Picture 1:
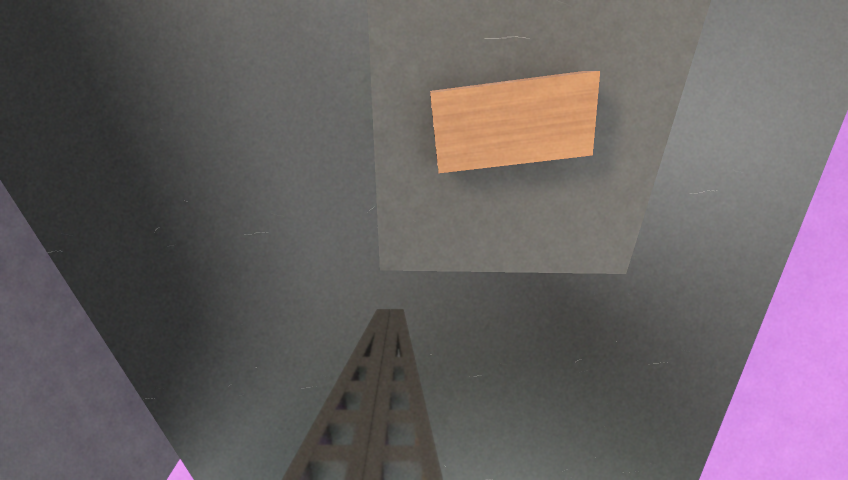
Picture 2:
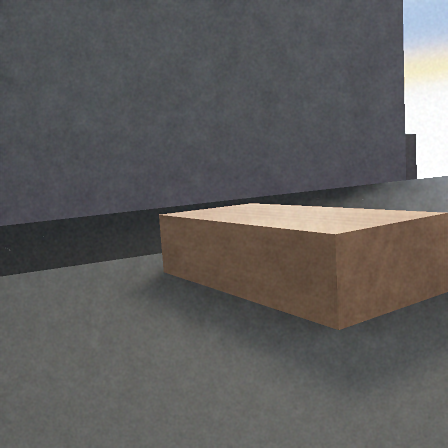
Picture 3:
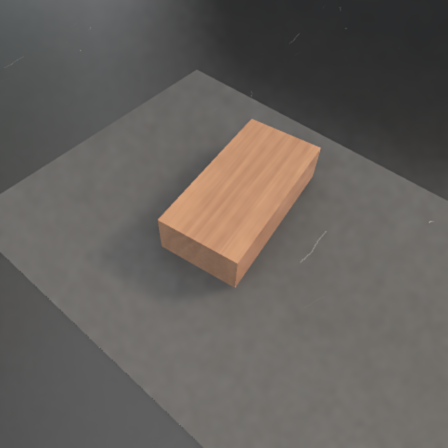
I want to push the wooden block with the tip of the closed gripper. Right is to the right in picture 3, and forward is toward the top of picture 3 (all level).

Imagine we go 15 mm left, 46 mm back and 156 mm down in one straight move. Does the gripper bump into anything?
Yes
